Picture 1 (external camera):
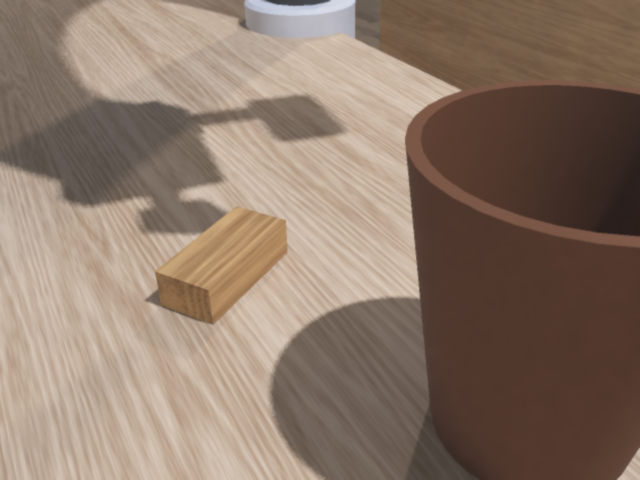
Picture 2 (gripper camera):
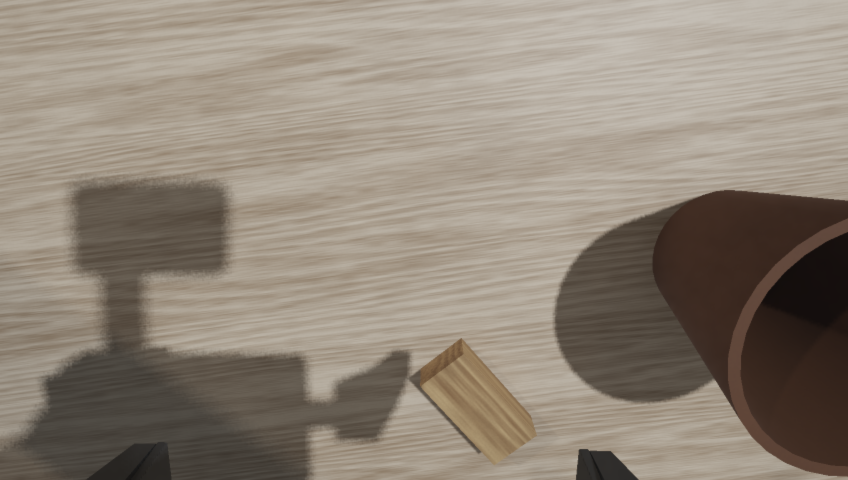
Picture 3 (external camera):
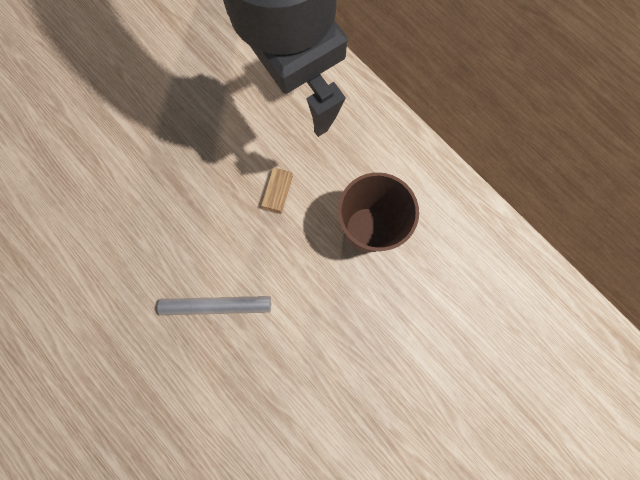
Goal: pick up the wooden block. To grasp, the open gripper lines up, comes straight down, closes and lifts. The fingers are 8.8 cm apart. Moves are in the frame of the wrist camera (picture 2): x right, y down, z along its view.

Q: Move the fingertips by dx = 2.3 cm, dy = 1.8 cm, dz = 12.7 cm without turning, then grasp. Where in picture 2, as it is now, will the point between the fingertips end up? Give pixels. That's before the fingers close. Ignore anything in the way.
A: (452, 392)

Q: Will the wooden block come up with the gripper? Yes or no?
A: Yes

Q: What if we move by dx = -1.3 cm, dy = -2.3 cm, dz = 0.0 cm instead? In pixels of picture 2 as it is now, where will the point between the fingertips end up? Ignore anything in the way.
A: (313, 356)

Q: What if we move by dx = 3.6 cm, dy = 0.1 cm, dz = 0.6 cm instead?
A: (532, 457)

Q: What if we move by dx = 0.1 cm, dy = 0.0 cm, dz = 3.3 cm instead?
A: (386, 418)

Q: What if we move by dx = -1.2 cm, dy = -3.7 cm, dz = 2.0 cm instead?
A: (334, 286)

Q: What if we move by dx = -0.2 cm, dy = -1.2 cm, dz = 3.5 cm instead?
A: (378, 373)

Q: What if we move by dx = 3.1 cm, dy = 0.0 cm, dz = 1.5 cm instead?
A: (507, 440)

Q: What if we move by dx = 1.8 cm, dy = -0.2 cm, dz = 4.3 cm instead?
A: (447, 398)
